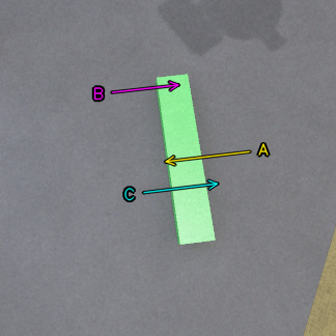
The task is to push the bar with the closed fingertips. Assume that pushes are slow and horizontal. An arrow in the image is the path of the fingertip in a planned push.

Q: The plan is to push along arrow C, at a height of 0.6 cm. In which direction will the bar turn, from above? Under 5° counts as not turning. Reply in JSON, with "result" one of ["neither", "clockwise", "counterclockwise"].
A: {"result": "counterclockwise"}

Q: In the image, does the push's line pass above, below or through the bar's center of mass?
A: Below it

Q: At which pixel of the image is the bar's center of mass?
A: (183, 156)

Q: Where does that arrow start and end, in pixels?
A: From (143, 192) to (217, 183)
